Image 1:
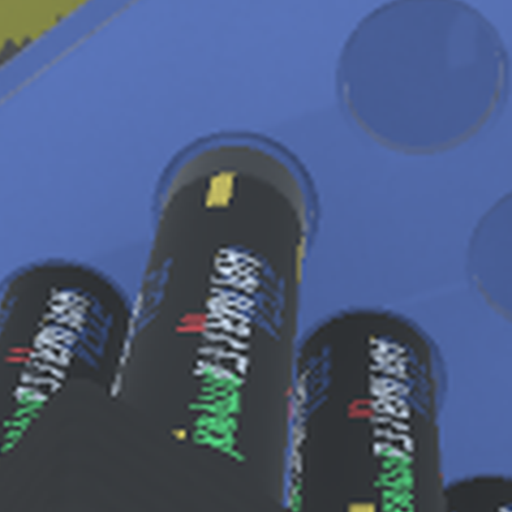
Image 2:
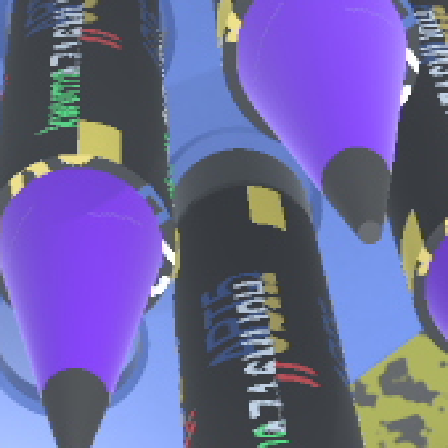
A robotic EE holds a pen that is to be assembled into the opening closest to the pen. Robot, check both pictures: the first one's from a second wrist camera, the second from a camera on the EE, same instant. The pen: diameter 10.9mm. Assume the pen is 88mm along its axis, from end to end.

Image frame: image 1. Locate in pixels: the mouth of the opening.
(235, 213)
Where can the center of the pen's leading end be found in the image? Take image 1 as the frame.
(235, 210)
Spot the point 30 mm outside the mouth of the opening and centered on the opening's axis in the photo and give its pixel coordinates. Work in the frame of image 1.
(212, 348)
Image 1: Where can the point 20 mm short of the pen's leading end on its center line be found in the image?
(219, 297)
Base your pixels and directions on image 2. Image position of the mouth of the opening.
(237, 209)
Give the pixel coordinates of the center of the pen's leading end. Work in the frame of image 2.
(238, 213)
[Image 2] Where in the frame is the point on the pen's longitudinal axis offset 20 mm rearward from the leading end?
(253, 319)
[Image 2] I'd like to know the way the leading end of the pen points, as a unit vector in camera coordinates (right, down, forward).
[-0.10, -0.54, 0.84]
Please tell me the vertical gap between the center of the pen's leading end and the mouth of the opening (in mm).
0
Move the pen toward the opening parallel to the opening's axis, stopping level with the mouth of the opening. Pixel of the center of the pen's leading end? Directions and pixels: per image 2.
(237, 212)
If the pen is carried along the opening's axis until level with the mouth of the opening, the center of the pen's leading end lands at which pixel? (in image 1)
(235, 210)
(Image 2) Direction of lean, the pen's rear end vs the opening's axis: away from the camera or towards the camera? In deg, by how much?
0°
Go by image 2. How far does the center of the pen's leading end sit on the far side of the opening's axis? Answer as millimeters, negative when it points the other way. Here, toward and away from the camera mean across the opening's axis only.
0
